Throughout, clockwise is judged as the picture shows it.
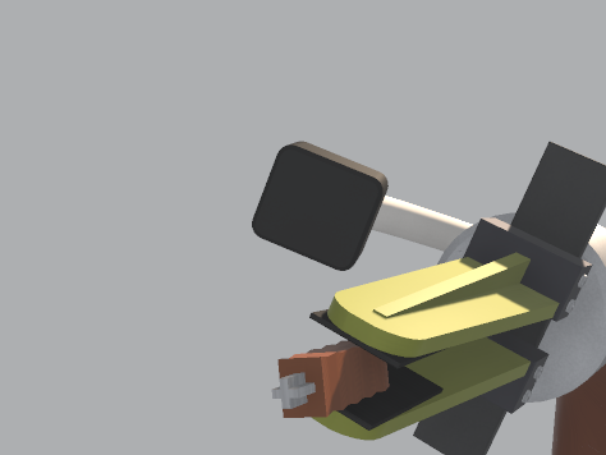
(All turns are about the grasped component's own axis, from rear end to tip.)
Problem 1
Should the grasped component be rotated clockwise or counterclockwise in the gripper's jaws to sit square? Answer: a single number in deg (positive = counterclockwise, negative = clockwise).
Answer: -32
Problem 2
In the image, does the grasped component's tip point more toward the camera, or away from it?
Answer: Toward
